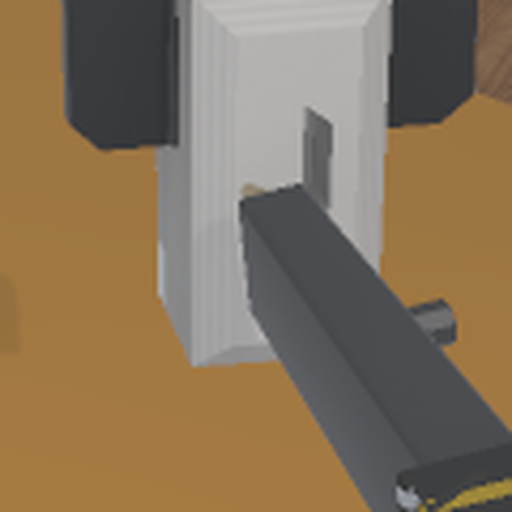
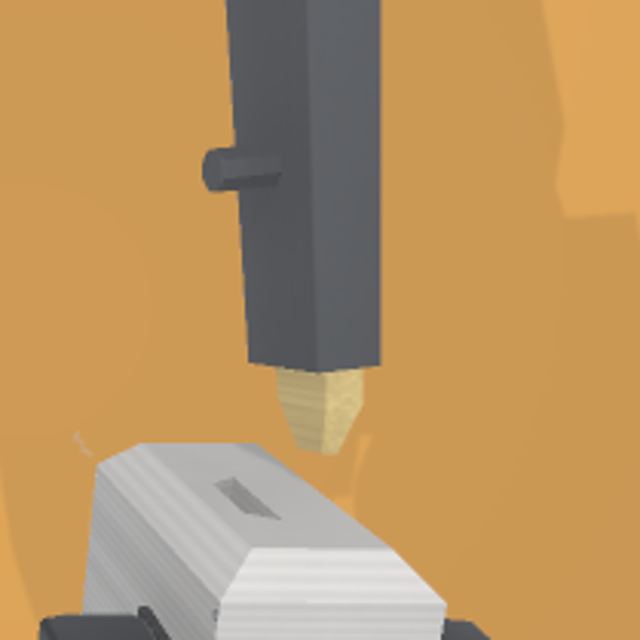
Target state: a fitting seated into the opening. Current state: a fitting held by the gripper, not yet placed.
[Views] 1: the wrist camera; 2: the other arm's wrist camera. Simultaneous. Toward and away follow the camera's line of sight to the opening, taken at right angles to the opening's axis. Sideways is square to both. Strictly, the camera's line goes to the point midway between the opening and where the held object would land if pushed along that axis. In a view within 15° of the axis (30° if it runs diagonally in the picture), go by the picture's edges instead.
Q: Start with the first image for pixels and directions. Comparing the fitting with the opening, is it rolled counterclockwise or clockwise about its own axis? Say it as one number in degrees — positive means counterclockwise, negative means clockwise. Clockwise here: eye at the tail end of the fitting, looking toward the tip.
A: 9
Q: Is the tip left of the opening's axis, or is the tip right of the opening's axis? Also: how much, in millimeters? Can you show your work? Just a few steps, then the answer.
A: Tip at (249, 211), opening at (317, 167)
Gap along the axis ≈ 2.7 mm
Pushed straight in, it lands at (241, 199)
Its miss has a component of 71.9 px left
Scale that way ≈ 14.88 px/mm
Offset = 71.9 / 14.88 = 4.8 mm
So: left, 4.8 mm
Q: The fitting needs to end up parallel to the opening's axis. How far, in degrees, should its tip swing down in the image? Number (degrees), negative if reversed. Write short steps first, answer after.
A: Tip at (249, 211)
30 mm back along its center line: (420, 453)
If it were straight, that would be at (362, 392)
The difference has a component of 64.6 px down in the image
At about 16.92 px/mm, that's 64.6 / 16.92 = 3.8 mm
Its tail end leans asin(3.8 / 30) = 7° that way, so its tip points up in the image
So: 7
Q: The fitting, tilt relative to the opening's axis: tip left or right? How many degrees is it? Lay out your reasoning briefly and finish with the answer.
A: Tip at (249, 211)
30 mm back along its center line: (420, 453)
If it were straight, that would be at (362, 392)
The difference has a component of 69.7 px right
At about 18.43 px/mm, that's 69.7 / 18.43 = 3.8 mm
Its tail end leans asin(3.8 / 30) = 7° that way, so its tip points left
So: left, 7°
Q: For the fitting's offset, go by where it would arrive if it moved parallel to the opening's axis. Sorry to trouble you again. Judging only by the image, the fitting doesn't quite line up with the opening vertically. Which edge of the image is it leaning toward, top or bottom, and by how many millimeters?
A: Bottom, 2.2 mm
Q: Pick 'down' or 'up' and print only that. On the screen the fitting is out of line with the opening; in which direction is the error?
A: down
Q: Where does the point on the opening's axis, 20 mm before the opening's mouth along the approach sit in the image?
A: (395, 271)
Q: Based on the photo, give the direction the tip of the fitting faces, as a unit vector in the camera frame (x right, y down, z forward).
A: [-0.12, -0.54, 0.83]
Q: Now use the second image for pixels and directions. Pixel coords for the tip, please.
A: (314, 450)
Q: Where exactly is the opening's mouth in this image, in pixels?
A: (242, 498)
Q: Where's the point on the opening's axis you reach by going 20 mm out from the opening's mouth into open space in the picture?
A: (284, 179)
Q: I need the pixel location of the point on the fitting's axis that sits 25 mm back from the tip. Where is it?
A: (302, 49)
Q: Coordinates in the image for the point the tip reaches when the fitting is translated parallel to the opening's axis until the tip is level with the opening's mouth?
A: (309, 489)
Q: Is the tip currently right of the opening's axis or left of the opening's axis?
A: right
